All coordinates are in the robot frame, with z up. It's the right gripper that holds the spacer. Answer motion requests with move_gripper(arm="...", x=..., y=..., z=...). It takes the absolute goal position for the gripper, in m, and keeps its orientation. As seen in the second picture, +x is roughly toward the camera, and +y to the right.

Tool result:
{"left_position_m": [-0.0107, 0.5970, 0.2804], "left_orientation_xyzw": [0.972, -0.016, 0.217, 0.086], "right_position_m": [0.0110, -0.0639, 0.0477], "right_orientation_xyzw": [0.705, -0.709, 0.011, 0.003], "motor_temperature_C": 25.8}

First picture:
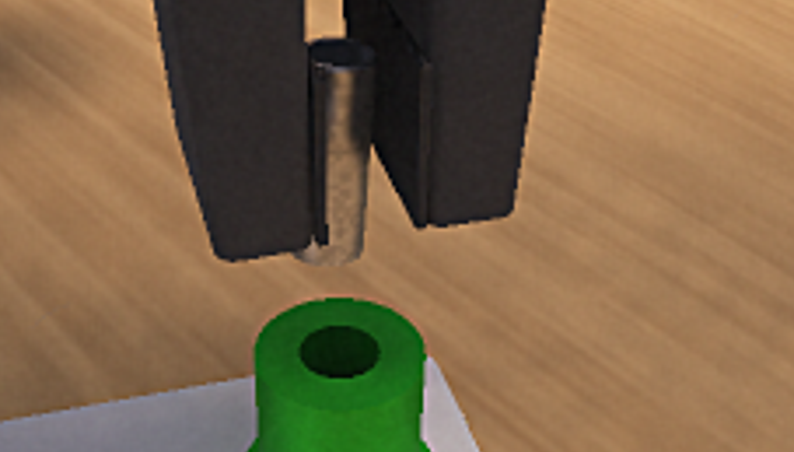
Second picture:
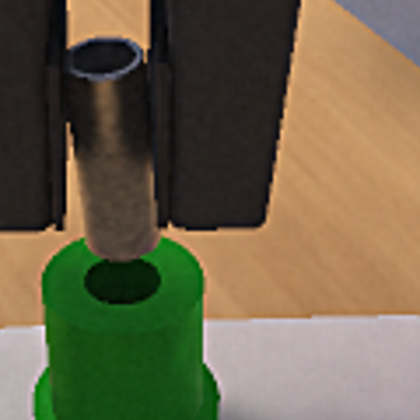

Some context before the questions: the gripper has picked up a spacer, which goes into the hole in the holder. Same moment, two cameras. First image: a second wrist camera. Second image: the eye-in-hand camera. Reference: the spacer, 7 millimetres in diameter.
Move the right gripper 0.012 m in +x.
move_gripper(arm="right", x=0.0230, y=-0.0639, z=0.0477)

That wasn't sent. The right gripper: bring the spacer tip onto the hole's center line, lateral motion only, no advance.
move_gripper(arm="right", x=0.0064, y=-0.0641, z=0.0477)
